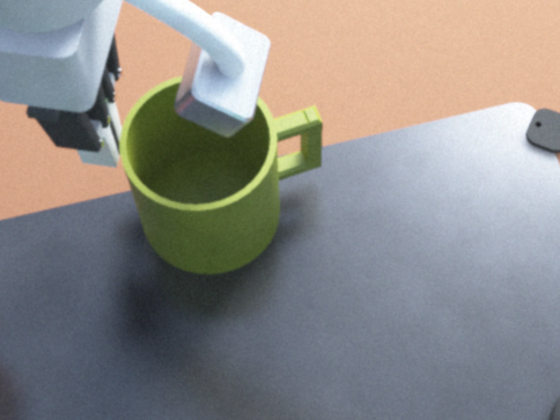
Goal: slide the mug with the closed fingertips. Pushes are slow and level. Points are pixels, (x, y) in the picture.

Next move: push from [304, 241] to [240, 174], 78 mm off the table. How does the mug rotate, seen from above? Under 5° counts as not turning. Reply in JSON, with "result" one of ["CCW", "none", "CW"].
{"result": "none"}
